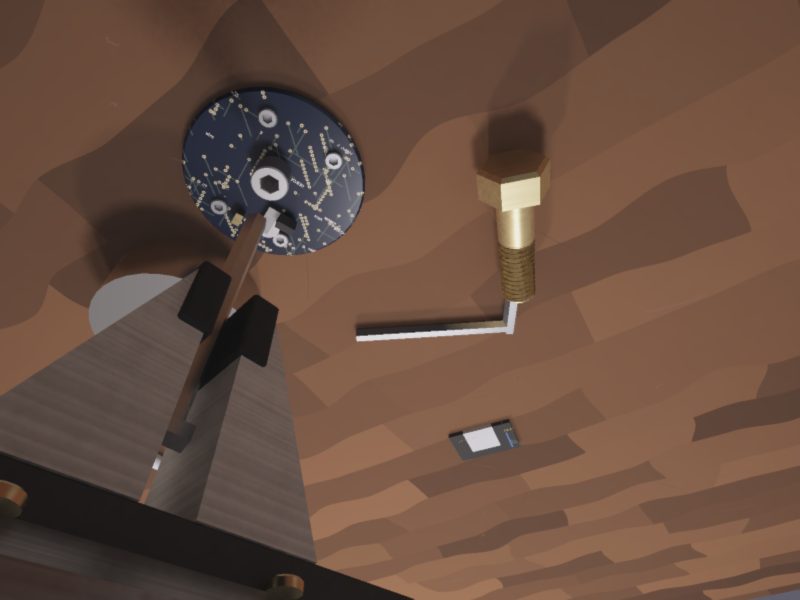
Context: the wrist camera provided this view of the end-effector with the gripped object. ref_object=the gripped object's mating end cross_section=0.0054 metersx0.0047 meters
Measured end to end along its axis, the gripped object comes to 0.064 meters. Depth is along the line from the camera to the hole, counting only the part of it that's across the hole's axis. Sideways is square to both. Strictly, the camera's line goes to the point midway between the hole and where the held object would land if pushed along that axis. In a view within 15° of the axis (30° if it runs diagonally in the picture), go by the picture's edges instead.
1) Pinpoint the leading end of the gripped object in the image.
[257, 220]
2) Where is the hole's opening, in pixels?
[269, 184]
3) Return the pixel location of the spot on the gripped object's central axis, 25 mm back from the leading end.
[229, 282]
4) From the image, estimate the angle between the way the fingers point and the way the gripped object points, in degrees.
5
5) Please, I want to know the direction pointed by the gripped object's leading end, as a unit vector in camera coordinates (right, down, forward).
[0.02, -0.67, 0.74]
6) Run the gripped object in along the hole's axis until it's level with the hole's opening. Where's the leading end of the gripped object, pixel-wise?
[271, 184]
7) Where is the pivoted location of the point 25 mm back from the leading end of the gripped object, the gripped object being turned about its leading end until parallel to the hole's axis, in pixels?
[234, 278]
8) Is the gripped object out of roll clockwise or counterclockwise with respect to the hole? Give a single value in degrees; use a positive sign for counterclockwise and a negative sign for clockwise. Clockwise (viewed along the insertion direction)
-11
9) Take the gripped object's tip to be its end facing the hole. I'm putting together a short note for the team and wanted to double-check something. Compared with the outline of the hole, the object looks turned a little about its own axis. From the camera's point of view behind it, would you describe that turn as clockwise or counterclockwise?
Clockwise
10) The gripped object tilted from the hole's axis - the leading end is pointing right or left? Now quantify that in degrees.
2° right
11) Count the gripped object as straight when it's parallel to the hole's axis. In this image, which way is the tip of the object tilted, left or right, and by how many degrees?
Right, 2 degrees
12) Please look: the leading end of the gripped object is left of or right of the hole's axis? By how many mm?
0.5 mm right
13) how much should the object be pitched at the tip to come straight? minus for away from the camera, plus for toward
-3°
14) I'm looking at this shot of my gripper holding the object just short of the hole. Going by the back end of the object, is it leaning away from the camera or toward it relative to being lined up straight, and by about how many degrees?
Away from the camera, 3°
